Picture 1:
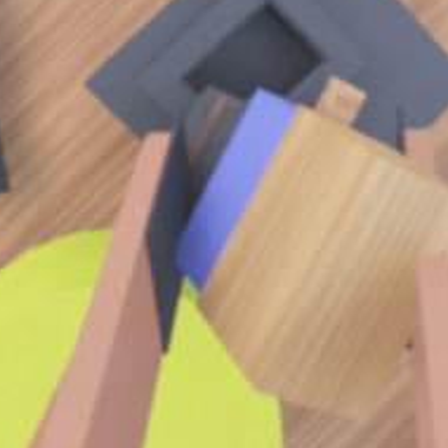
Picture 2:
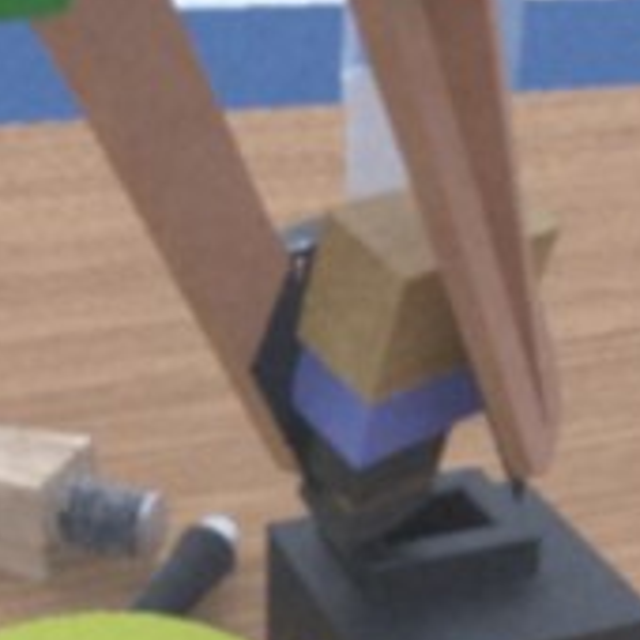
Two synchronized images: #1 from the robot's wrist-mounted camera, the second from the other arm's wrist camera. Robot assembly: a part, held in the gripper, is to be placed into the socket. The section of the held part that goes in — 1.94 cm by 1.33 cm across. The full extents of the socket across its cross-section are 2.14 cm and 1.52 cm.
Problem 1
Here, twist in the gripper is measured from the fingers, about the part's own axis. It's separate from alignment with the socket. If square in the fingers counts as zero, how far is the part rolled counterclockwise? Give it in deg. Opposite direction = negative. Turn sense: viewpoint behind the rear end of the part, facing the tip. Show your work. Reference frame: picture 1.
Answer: Across its tip, its midline runs from [187, 169] to [219, 106]
Square in the fingers, that would run from [205, 170] to [201, 104]
So it's rolled about 32° clockwise
Answer: -32

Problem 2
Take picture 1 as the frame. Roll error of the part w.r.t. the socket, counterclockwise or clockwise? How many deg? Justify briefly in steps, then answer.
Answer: Across its tip, its midline runs from [187, 169] to [219, 106]
Matched to the socket, that would run from [178, 163] to [228, 113]
So it's rolled about 20° counterclockwise
Answer: 20° counterclockwise

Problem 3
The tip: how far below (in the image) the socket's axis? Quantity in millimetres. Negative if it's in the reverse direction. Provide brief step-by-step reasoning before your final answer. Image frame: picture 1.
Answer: Tip at [203, 137], socket at [256, 71]
Gap along the axis ≈ 2.0 mm
Pushed straight in, it lands at [203, 136]
Its miss has a component of 64.3 px down in the image
Scale that way ≈ 5.35 px/mm
Offset = 64.3 / 5.35 = 12.0 mm
Answer: +12.0

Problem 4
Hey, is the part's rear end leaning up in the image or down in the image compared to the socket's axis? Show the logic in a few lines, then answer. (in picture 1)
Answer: Tip at [203, 137]
50 mm back along its center line: [314, 242]
If it were straight, that would be at [224, 182]
The difference has a component of 67.7 px down in the image
At about 7.1 px/mm, that's 67.7 / 7.1 = 9.5 mm
Its rear end leans asin(9.5 / 50) = 11° that way, so its tip points up in the image
Answer: down

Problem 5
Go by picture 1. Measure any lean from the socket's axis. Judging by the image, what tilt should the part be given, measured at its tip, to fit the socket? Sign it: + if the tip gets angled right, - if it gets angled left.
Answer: 15°

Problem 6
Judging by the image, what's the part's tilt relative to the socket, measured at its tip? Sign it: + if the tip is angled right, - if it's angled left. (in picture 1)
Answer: -15°
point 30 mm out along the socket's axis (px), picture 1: [276, 81]
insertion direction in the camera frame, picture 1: [-0.22, -0.10, 0.97]
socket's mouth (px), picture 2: [428, 512]
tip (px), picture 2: [355, 522]
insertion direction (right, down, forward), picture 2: [-0.06, 0.88, 0.47]
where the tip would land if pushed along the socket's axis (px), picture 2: [355, 531]

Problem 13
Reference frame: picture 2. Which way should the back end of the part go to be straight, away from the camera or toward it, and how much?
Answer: Away from the camera, 15 degrees.

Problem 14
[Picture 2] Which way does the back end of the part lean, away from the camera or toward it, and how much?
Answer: Toward the camera, 15 degrees.

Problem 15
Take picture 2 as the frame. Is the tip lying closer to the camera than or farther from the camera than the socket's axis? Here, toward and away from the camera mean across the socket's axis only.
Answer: closer

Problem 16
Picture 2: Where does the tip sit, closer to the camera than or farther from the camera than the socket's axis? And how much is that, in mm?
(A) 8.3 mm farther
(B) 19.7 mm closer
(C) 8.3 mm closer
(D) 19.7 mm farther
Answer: C

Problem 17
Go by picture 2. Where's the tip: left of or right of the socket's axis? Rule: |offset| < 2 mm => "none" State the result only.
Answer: left

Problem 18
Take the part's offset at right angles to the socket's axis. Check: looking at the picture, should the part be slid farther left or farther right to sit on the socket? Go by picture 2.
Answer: Farther right
